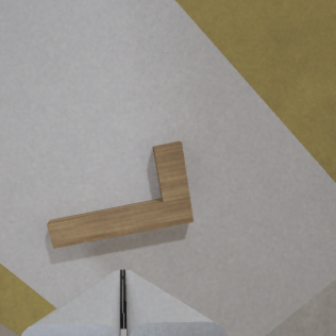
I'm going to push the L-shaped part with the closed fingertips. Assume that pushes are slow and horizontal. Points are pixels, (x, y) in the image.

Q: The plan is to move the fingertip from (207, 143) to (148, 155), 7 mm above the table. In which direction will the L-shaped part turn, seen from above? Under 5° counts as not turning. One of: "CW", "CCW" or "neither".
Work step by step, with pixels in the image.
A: In the image, it goes mostly left.
The center of mass is at (133, 208).
The push's line passes above the center of mass.
Pushing left, above the center of mass, turns it counterclockwise.
Answer: CCW
